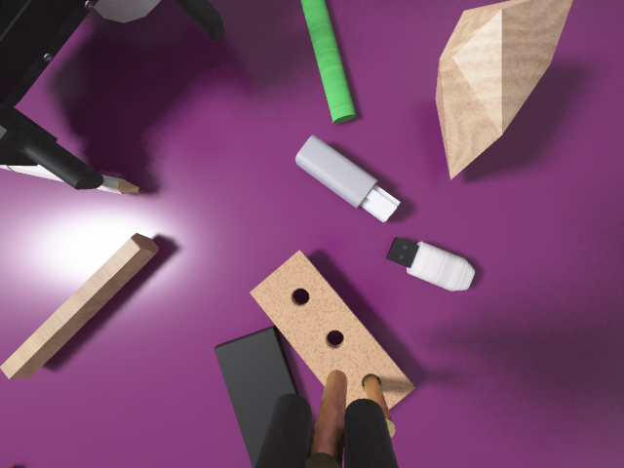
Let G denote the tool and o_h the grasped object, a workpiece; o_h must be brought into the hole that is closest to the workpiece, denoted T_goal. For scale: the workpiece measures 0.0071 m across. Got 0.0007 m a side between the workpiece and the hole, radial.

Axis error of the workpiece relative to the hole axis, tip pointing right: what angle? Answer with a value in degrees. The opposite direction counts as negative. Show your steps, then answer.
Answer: Tip at (337, 380)
30 mm back along its center line: (328, 437)
If it were straight, that would be at (340, 452)
The difference has a component of 11.6 px left
At about 4.43 px/mm, that's 11.6 / 4.43 = 2.6 mm
Its tail end leans asin(2.6 / 30) = 5° that way, so its tip points right
Answer: 5

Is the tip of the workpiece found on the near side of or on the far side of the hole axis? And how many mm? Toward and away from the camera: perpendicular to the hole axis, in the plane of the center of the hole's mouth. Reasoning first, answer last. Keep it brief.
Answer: Tip at (337, 380), hole at (335, 339)
Gap along the axis ≈ 33.7 mm
Pushed straight in, it lands at (335, 342)
Its miss has a component of 3.1 px to the far side
Scale that way ≈ 2.12 px/mm
Offset = 3.1 / 2.12 = 1.5 mm
Answer: Far side, 1.5 mm

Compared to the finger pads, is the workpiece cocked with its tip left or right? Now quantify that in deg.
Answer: Right, 5°

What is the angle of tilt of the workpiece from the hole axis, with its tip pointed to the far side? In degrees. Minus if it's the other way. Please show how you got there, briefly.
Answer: Tip at (337, 380)
30 mm back along its center line: (328, 437)
If it were straight, that would be at (340, 452)
The difference has a component of 14.1 px to the near side
At about 4.61 px/mm, that's 14.1 / 4.61 = 3.1 mm
Its tail end leans asin(3.1 / 30) = 6° that way, so its tip points to the far side
Answer: 6

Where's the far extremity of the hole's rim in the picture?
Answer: (335, 348)

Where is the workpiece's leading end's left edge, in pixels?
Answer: (327, 380)

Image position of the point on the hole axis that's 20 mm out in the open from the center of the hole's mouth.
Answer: (336, 358)

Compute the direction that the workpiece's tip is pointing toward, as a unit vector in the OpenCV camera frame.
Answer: [0.17, 0.15, 0.97]
